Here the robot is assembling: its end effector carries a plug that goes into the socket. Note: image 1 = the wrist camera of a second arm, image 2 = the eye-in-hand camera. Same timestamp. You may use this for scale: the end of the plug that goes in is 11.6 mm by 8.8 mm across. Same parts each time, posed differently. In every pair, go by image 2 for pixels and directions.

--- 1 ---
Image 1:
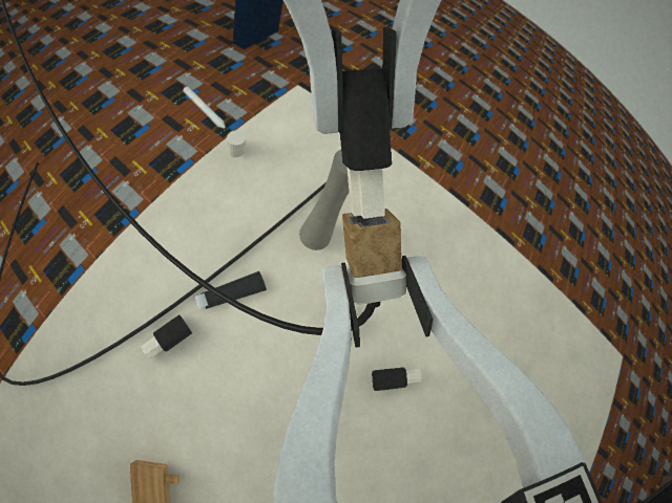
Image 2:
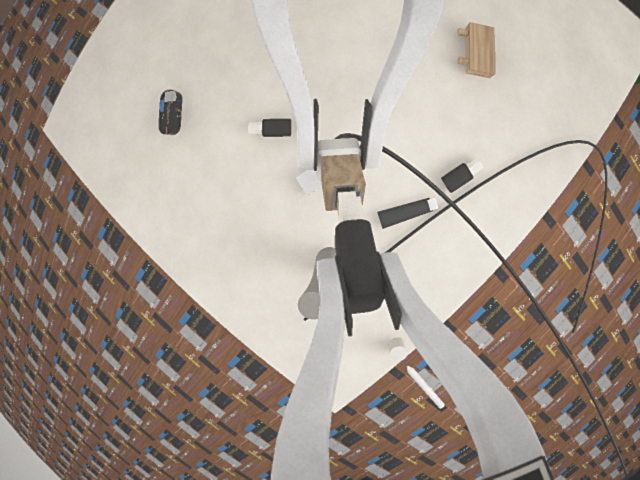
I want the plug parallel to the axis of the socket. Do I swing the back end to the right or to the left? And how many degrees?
0.0 degrees
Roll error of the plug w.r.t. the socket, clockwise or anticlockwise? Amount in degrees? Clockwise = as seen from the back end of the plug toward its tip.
0.0 degrees
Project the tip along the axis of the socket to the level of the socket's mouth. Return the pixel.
(344, 197)

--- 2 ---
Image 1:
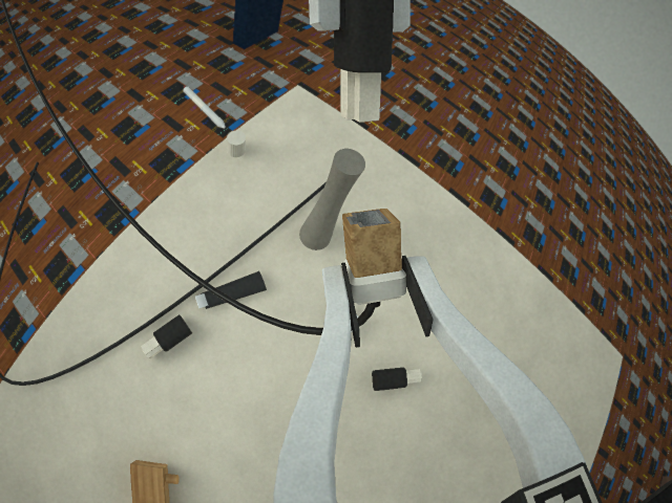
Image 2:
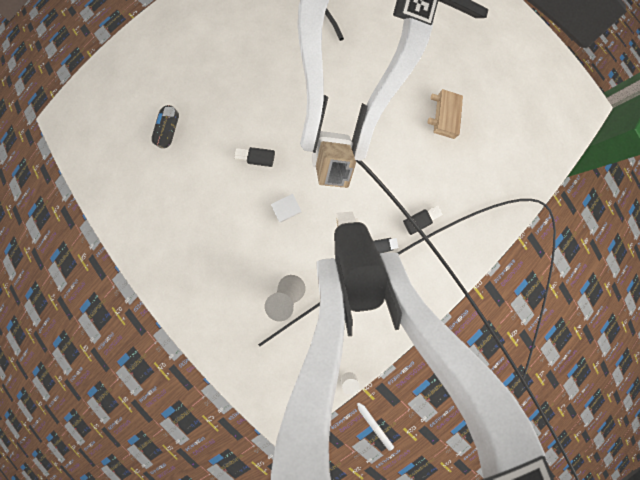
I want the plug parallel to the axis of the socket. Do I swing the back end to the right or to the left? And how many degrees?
3.0 degrees left
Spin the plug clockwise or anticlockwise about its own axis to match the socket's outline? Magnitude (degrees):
12.6 degrees clockwise
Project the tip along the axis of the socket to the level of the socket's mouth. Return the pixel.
(334, 180)
